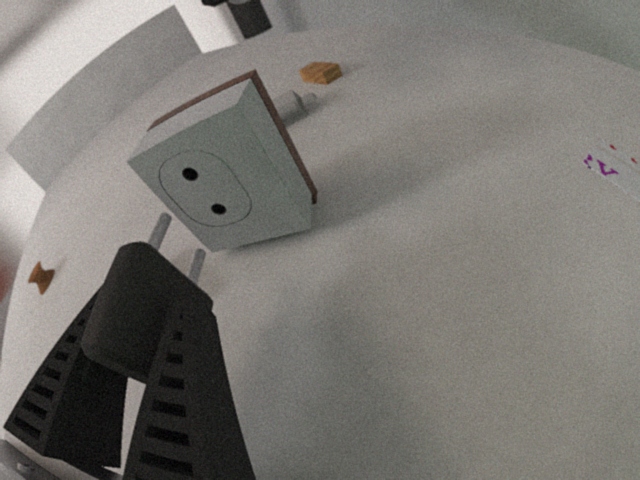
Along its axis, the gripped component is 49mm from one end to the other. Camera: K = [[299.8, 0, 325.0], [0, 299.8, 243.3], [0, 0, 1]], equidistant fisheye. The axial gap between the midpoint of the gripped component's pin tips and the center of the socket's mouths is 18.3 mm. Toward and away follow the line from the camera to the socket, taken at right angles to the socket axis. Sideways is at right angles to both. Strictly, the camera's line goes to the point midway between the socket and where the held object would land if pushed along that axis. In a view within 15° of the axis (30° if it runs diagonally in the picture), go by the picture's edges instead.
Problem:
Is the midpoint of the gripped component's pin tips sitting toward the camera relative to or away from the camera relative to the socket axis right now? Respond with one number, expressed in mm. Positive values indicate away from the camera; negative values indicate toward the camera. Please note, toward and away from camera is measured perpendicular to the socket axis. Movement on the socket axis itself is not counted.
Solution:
3.4
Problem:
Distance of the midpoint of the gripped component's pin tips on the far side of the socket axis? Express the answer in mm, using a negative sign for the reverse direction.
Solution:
3.4
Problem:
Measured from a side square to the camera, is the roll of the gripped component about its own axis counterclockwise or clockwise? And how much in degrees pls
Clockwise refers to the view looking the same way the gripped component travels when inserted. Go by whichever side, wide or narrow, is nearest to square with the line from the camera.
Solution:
clockwise, 35 degrees
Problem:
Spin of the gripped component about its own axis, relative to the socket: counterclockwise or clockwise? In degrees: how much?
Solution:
counterclockwise, 1 degree
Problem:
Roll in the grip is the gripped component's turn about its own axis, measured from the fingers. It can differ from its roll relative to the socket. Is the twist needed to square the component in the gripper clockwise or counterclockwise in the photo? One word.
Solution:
clockwise
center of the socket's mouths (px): (204, 192)
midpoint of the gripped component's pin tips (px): (184, 234)
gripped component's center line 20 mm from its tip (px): (165, 285)
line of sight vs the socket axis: 46 degrees
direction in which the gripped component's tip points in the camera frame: [0.01, -0.77, 0.64]
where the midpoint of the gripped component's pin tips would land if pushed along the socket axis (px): (197, 196)
